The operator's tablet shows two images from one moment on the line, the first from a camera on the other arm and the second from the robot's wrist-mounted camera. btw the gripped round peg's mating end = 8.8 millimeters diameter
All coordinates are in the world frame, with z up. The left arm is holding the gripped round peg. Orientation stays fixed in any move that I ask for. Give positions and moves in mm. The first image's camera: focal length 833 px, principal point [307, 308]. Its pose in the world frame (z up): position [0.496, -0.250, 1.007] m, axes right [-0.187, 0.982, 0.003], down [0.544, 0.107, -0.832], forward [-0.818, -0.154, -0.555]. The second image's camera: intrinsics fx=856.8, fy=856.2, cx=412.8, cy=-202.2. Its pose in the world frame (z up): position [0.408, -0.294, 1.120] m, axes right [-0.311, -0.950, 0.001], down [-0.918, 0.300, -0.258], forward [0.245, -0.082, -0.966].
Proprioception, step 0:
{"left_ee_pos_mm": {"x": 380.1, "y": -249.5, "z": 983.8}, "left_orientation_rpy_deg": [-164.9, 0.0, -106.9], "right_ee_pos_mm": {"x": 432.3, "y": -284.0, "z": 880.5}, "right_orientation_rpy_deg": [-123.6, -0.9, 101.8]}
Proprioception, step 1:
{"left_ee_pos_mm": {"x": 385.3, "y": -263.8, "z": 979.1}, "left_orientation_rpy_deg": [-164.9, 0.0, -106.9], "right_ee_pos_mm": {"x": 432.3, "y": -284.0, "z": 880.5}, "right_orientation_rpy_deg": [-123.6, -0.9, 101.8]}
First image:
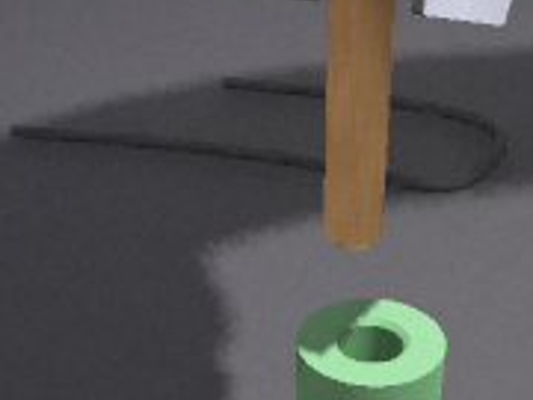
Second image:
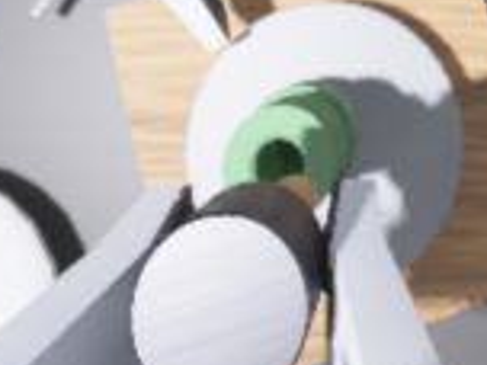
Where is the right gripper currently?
{"x": 432.3, "y": -284.0, "z": 880.5}
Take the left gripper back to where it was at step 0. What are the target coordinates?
{"x": 380.1, "y": -249.5, "z": 983.8}
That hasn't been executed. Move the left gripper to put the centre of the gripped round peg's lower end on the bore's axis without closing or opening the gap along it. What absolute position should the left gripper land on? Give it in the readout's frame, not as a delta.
{"x": 390.6, "y": -259.7, "z": 979.1}
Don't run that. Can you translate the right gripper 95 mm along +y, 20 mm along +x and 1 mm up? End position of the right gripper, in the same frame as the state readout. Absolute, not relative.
{"x": 452.3, "y": -189.0, "z": 881.5}
